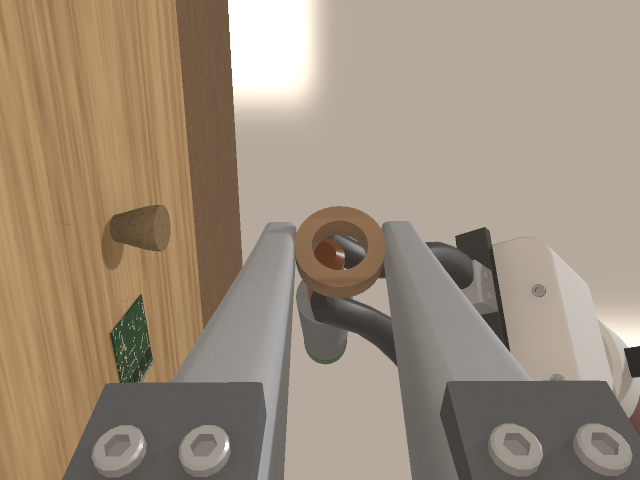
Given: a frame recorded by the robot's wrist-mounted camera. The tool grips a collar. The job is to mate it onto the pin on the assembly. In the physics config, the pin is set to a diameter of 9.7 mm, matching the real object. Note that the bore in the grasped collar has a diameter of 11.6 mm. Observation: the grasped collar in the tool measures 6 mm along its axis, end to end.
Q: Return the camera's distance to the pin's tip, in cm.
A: 10.7 cm

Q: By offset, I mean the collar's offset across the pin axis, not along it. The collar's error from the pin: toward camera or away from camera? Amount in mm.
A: Toward camera, 2 mm.

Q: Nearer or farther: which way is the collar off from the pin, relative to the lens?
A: Nearer

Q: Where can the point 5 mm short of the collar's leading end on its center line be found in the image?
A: [339, 247]

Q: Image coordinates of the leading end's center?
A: [339, 258]

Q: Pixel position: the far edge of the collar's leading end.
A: [339, 221]

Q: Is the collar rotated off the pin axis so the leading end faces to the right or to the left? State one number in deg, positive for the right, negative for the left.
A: 0

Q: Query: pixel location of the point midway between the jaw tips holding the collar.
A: [338, 233]

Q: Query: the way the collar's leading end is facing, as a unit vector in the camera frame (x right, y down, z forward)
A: [0.02, 0.49, 0.87]

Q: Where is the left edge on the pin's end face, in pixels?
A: [311, 253]

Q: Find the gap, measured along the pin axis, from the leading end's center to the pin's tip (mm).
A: 4 mm

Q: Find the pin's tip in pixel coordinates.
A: [323, 253]

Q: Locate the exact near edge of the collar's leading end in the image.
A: [339, 298]

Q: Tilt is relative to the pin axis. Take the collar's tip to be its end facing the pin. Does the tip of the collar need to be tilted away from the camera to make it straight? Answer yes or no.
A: yes

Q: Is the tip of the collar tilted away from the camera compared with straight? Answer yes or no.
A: no

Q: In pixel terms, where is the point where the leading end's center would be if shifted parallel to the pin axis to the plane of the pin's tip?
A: [339, 264]
